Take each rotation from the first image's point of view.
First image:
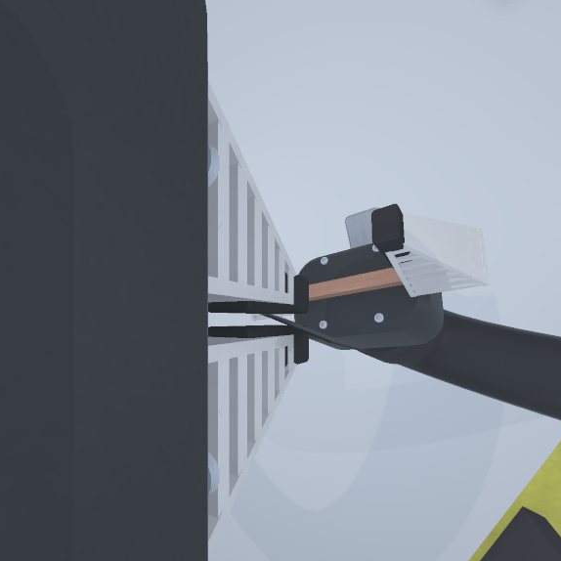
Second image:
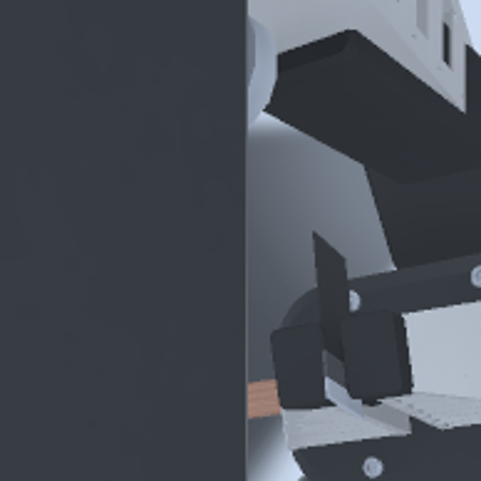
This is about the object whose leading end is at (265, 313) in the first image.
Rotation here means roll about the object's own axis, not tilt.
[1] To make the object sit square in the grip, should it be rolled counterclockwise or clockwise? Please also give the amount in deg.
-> counterclockwise, 14°

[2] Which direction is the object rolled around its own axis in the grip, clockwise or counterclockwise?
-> clockwise

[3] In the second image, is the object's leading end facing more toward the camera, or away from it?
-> toward
